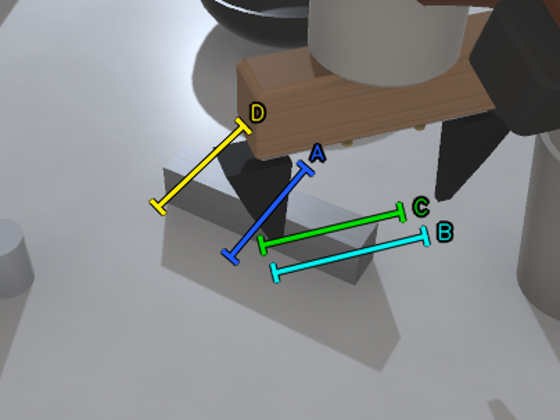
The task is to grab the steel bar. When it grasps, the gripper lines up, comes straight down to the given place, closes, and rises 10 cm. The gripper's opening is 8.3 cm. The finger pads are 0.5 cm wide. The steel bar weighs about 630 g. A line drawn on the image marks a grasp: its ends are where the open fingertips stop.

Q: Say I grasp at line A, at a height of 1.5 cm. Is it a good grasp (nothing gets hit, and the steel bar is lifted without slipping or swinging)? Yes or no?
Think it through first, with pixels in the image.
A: Open fingertips: (230, 257) and (305, 168)
Way in: clear.
The fingers overlap it by 1.4 cm from their tips.
Width at the pads: 2.2 cm
Once gripped, the pads press on it head-on.
Weight: about 630 g
Center of mass: (265, 211), 0.2 cm horizontally from the middle of where it's gripped
The pads can hold that.
Answer: Yes
